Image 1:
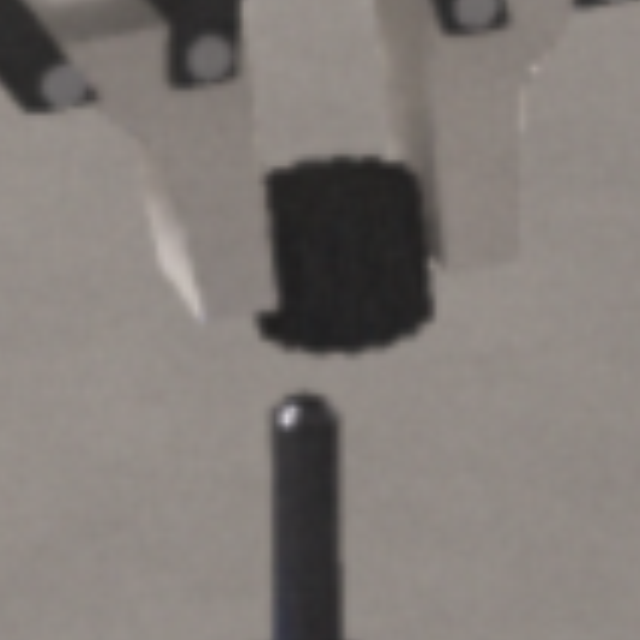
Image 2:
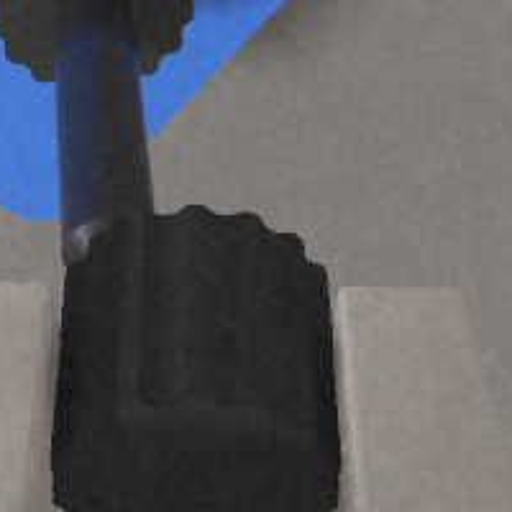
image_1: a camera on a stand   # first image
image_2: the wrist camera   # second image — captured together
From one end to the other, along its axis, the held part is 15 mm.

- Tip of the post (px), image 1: [305, 400]
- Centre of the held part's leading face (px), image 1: [345, 319]
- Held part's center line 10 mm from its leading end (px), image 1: [336, 232]
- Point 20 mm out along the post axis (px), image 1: [303, 219]
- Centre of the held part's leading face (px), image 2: [196, 296]
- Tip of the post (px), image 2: [111, 266]
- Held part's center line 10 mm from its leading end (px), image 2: [195, 420]
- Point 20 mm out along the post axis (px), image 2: [129, 500]
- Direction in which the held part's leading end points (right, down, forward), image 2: [0.03, -0.58, 0.81]
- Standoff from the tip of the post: 7 mm
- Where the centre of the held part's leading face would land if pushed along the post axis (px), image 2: [186, 222]
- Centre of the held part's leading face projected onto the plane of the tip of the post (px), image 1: [346, 382]

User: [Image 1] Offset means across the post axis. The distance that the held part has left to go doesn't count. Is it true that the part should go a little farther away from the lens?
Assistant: No

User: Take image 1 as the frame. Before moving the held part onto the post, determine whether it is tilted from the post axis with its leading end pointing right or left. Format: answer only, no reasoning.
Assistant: Right

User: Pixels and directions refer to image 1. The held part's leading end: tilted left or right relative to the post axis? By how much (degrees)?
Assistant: Right, 5°

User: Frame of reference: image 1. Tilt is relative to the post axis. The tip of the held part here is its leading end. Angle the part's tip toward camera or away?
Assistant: toward

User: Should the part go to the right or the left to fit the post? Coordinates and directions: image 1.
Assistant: It should go to the left.

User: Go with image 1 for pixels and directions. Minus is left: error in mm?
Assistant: 4 mm

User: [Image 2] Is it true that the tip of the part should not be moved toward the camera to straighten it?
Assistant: Yes

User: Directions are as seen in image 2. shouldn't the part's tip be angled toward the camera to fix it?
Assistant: no
